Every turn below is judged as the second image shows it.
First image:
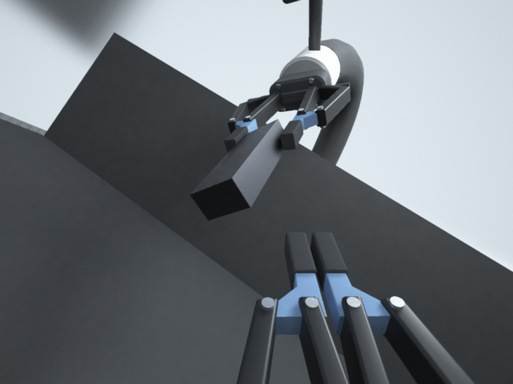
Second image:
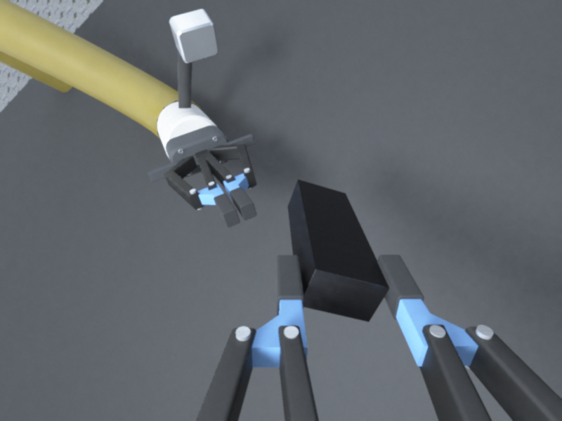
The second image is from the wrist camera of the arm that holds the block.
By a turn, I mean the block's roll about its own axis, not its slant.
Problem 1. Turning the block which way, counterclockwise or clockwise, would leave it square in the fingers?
Counterclockwise
